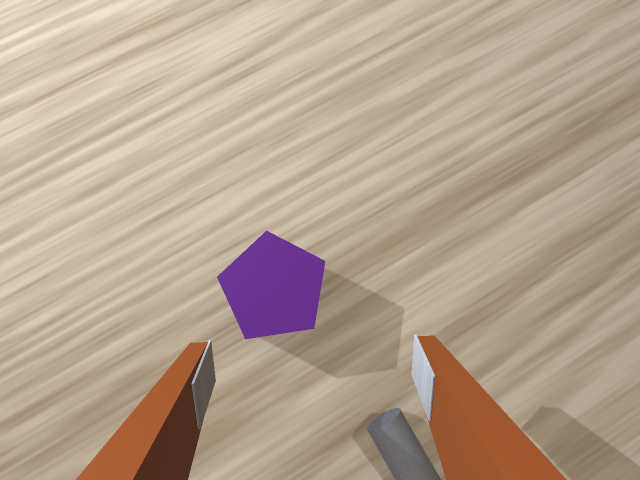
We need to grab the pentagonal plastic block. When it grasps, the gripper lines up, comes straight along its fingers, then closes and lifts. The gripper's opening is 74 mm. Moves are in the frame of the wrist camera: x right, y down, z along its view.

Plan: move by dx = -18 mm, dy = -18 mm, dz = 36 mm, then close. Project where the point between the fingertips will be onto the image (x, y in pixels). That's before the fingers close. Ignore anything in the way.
(276, 296)

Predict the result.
It's held firmly, and lifts cleanly.

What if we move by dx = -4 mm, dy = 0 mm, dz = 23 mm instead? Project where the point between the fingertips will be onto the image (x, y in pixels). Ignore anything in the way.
(305, 342)

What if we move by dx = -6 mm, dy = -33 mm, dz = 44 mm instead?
(301, 261)

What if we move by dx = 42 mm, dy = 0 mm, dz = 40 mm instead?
(403, 333)

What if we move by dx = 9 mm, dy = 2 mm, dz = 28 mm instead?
(335, 344)
